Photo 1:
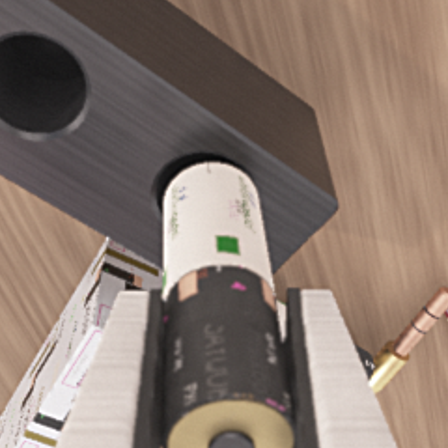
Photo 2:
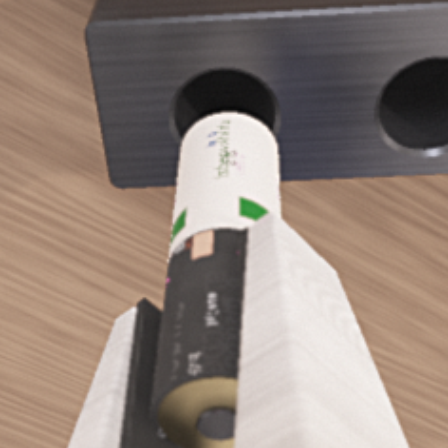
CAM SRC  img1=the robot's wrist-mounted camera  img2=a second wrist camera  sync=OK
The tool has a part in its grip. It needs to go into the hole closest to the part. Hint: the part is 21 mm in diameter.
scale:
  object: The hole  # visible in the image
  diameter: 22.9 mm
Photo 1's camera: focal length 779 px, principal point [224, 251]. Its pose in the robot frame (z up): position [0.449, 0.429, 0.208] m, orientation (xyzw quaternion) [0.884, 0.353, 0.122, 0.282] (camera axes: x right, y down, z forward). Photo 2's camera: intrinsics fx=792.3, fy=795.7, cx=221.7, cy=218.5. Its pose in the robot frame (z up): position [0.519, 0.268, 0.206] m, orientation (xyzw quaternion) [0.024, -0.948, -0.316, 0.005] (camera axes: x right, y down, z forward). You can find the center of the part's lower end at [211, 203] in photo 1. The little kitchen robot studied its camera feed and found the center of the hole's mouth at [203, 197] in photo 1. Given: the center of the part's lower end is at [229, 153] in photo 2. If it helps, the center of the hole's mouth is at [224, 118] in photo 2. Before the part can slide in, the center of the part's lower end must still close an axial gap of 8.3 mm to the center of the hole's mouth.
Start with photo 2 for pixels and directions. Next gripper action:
Tilt the part's back end 2.1 degrees toward the camera, pivoting on its tip. Shift the part 1.0 mm left and 3.9 mm toward the camera. Then guide it straight in.
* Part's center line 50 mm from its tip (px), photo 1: [223, 355]
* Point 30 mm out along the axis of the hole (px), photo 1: [203, 275]
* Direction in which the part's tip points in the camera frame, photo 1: [-0.06, -0.57, 0.82]
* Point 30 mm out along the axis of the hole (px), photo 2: [224, 196]
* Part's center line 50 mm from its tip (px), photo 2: [223, 321]
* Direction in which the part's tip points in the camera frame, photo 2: [0.03, -0.63, 0.78]
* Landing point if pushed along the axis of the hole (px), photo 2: [229, 134]
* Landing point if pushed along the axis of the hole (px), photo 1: [211, 184]
